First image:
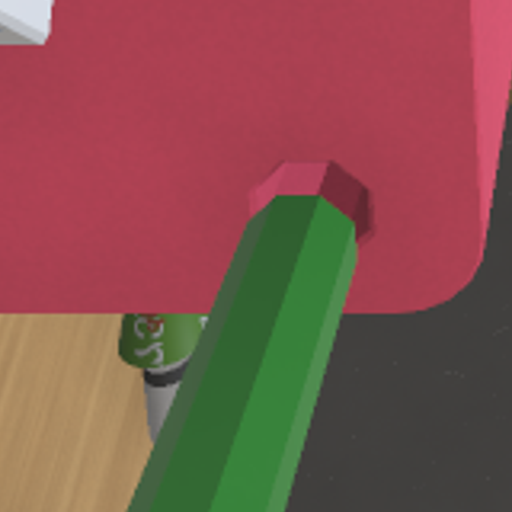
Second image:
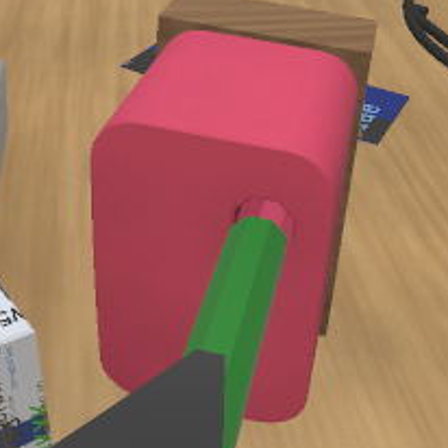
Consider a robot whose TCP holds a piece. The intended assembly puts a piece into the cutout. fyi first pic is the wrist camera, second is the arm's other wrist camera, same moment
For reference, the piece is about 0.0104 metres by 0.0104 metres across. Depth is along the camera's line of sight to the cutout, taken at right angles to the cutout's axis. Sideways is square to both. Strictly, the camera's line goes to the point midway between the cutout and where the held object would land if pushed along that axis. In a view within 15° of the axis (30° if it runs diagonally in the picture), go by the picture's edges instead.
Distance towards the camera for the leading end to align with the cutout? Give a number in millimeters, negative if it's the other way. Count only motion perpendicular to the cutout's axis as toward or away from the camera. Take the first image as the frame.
0.0

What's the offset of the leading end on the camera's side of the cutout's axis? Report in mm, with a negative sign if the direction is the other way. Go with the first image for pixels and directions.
0.0

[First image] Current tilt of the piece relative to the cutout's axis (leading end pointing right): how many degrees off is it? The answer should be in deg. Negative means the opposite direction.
0
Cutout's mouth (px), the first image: (312,213)
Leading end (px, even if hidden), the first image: (303,237)
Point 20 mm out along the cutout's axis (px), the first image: (266,343)
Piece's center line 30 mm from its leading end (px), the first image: (225,460)
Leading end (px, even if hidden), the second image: (258,239)
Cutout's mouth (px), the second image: (262,226)
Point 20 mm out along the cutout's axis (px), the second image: (241,293)
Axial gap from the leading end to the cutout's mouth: 4.1 mm
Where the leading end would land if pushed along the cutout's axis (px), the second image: (262,226)
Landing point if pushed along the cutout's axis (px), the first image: (312,213)
